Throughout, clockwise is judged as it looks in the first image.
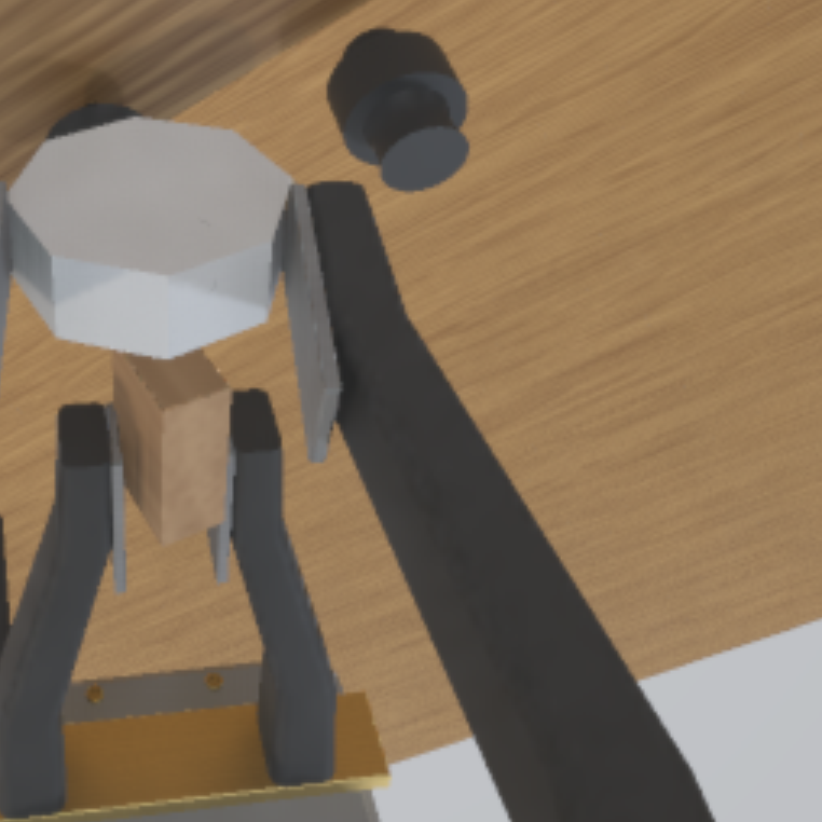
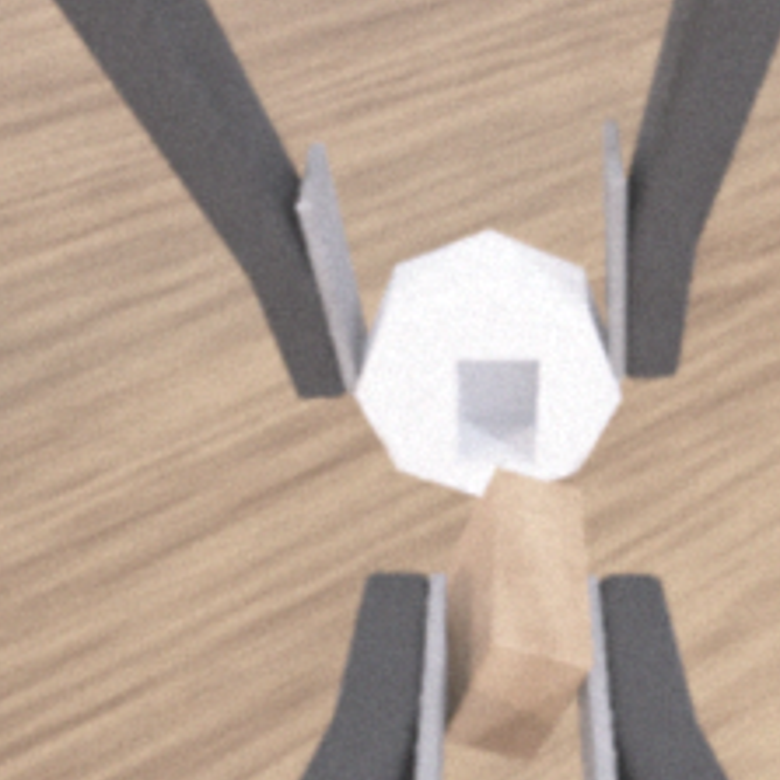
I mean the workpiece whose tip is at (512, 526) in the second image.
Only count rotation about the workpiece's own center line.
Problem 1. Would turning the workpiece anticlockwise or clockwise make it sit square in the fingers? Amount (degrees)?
20 degrees clockwise

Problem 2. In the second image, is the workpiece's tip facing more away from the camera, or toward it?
Away

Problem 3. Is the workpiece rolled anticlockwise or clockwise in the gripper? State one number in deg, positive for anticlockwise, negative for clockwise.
20
